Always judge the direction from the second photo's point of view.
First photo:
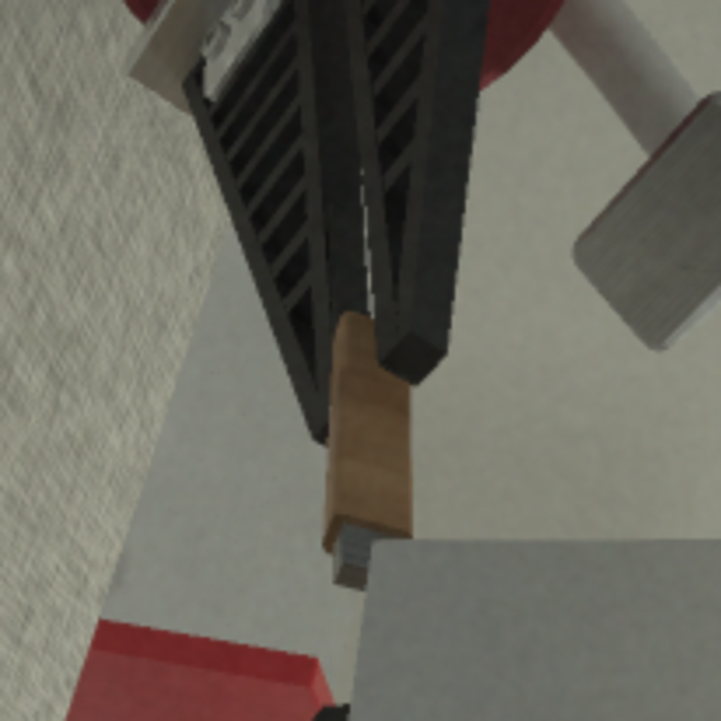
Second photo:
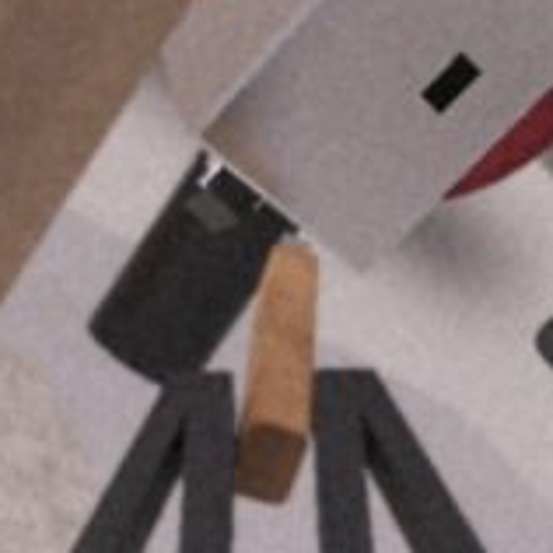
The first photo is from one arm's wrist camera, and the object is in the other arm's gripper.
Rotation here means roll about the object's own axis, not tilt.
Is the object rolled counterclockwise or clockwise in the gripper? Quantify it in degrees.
Clockwise, 18°
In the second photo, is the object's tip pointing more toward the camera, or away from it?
Away
